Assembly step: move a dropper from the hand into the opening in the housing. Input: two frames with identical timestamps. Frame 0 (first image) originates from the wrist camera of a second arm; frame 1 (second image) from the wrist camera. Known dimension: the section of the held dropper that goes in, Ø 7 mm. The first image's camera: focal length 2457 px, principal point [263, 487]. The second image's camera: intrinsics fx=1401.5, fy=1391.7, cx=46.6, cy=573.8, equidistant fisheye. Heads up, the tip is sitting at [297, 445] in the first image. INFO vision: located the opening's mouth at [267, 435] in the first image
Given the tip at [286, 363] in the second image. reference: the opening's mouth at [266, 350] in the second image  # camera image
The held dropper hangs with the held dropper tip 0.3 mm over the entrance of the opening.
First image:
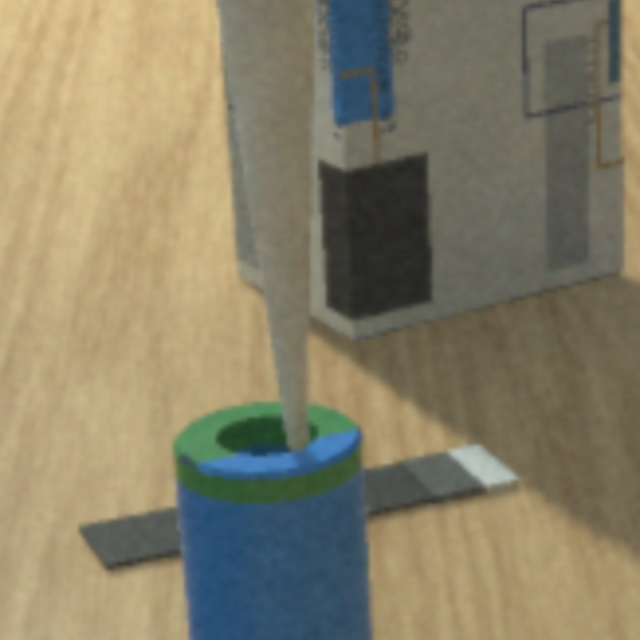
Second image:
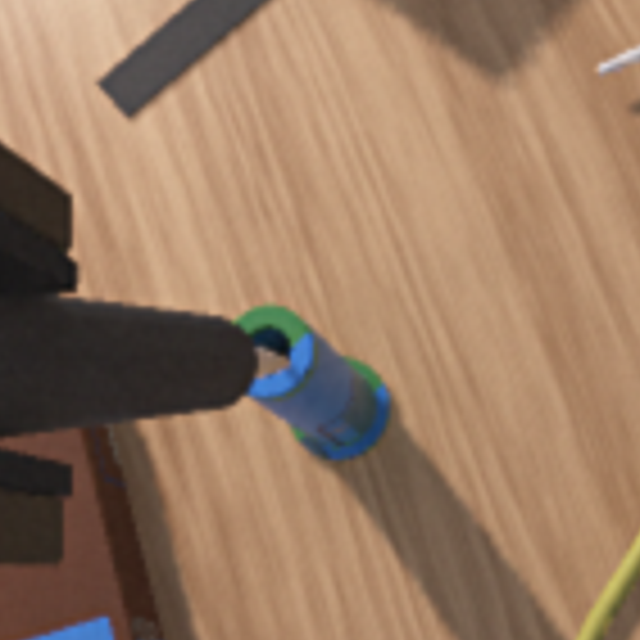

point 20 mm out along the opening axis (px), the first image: [249, 174]
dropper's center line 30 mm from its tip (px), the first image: [271, 78]
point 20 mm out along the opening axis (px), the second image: [221, 315]
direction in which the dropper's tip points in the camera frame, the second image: [0.36, -0.14, 0.92]
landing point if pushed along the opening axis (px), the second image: [286, 363]
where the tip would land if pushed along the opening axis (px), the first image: [297, 449]
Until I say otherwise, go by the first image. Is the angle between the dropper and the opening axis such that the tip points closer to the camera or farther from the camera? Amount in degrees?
farther, 14°
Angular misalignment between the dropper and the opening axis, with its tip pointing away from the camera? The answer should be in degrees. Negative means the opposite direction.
14
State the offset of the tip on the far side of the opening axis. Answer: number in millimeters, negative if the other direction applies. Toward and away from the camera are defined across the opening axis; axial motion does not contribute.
-3.0
